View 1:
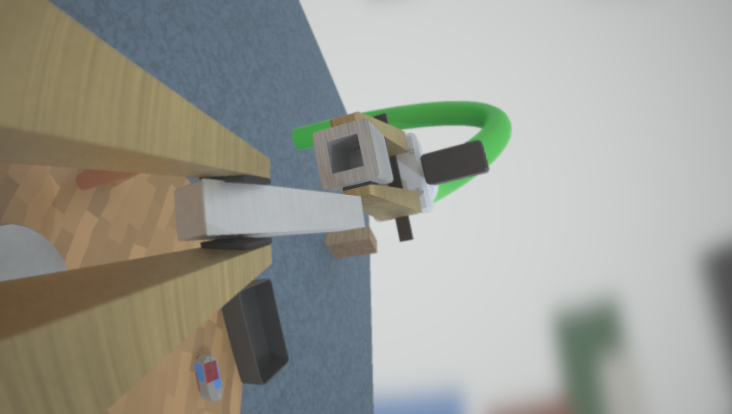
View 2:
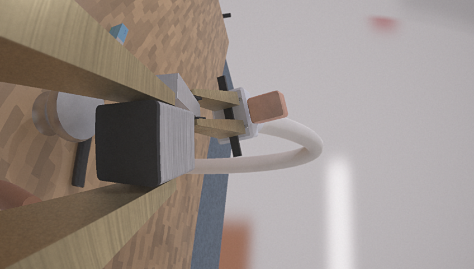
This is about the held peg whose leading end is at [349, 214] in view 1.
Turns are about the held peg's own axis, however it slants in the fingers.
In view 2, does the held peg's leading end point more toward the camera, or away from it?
toward
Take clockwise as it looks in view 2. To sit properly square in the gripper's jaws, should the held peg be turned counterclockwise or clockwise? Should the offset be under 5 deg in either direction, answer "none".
counterclockwise
